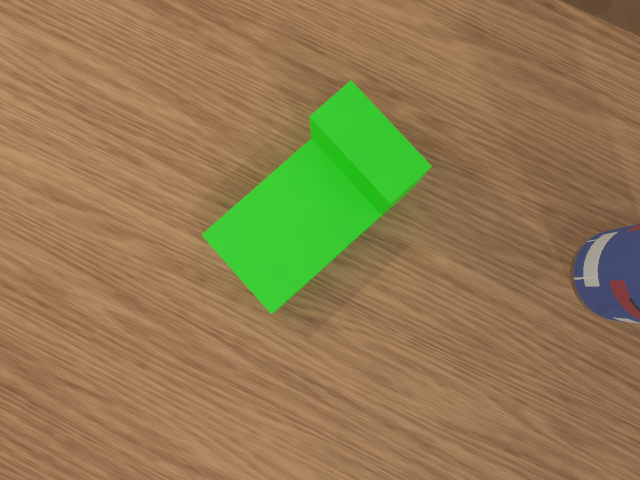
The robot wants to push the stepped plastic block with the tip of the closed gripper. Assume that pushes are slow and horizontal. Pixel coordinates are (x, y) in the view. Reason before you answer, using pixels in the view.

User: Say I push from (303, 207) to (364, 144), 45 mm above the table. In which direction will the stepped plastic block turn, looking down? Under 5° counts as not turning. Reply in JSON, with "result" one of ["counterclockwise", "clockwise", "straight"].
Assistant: Center of mass: (330, 190)
The line of the push goes through the center of mass.
That leaves almost no lever to turn it.
Answer: {"result": "straight"}
